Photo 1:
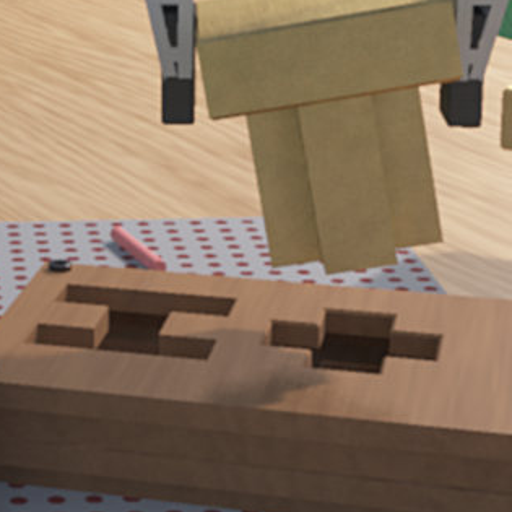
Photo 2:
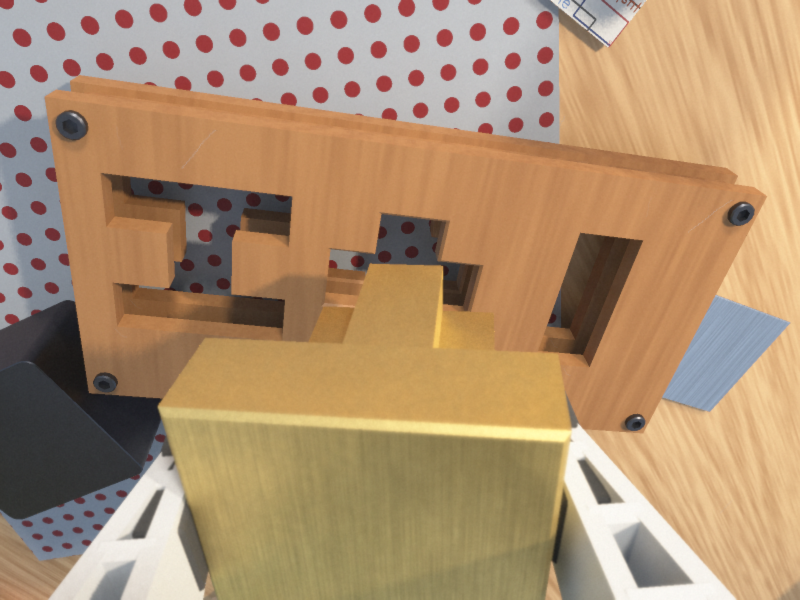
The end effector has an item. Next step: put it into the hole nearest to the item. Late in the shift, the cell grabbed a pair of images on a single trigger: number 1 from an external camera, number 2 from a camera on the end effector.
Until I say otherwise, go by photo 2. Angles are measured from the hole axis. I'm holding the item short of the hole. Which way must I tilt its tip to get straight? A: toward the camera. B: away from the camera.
A

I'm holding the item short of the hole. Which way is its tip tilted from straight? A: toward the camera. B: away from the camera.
B

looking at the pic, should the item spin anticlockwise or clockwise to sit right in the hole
clockwise

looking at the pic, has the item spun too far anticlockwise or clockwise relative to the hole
anticlockwise

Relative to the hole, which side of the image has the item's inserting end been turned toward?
Right

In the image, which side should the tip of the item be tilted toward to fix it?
Left

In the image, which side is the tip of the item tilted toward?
Right
